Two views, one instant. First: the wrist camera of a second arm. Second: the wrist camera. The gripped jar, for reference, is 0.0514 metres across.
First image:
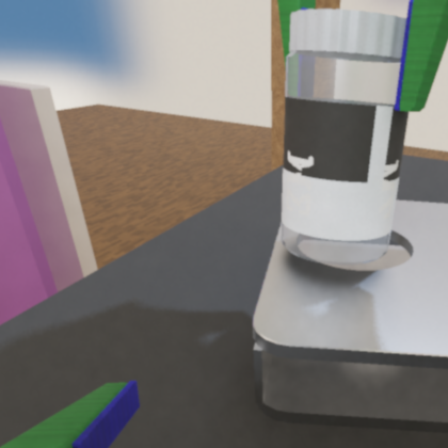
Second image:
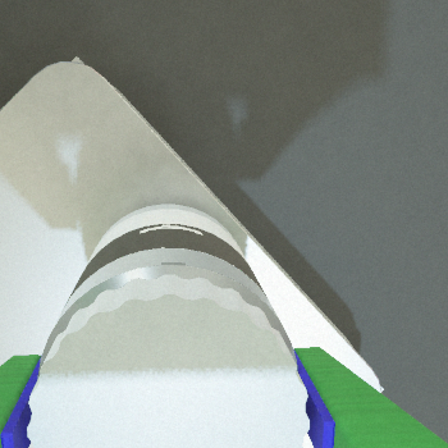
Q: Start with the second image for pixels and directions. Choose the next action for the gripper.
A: Tilt the gripped jar's rear end 3° to the left and 4° toward the top of the picture, pivoting on its leading end. Move the gripped jar 1.62 cm toward the bottom of the picture. Then guide it straight in.
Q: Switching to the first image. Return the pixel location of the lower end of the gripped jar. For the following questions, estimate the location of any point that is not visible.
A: (334, 246)
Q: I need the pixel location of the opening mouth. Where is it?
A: (354, 243)
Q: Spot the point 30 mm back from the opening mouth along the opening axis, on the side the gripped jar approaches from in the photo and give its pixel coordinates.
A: (361, 184)
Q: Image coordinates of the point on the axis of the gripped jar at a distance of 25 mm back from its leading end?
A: (339, 194)
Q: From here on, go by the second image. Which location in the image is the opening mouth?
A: (170, 326)
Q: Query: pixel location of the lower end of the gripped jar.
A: (168, 281)
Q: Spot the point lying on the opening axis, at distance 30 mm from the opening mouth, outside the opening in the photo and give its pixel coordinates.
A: (165, 356)
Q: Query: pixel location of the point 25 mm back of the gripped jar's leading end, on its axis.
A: (168, 305)
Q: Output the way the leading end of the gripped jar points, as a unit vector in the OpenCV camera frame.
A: [-0.06, -0.26, 0.96]
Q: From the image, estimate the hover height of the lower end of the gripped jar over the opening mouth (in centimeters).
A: 0.28
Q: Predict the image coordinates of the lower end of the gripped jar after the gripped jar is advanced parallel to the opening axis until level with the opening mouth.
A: (168, 279)
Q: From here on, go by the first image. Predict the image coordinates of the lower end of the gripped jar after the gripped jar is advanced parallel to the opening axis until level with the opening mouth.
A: (333, 251)
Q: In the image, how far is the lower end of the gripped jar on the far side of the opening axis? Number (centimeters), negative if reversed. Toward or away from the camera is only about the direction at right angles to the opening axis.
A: -1.28
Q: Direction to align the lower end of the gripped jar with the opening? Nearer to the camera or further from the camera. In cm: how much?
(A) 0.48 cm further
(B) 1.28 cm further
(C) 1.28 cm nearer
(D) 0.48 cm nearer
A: B
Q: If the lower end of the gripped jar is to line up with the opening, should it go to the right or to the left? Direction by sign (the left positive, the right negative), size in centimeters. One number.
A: -1.00
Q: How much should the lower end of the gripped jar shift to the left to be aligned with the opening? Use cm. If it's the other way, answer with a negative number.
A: -1.00
